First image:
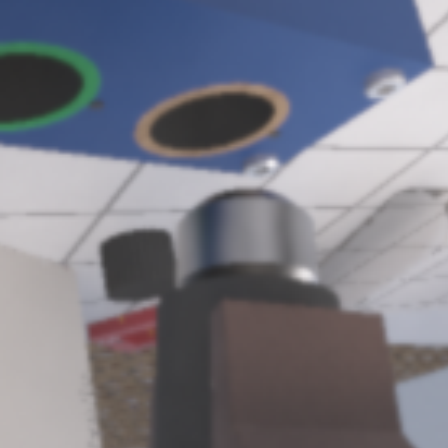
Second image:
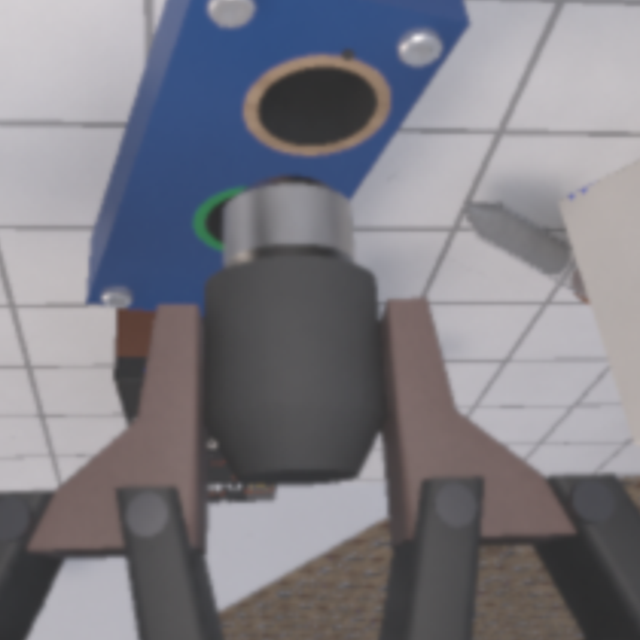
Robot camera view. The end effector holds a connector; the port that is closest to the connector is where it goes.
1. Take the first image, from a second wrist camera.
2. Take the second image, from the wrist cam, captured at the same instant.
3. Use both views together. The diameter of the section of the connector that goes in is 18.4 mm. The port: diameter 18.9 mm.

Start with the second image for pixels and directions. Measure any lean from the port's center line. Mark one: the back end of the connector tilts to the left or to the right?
left

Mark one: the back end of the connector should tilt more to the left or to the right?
right

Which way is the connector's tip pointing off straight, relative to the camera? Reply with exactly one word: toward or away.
toward

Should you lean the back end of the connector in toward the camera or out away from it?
toward

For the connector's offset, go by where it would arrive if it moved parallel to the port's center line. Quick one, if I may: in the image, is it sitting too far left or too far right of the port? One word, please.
left
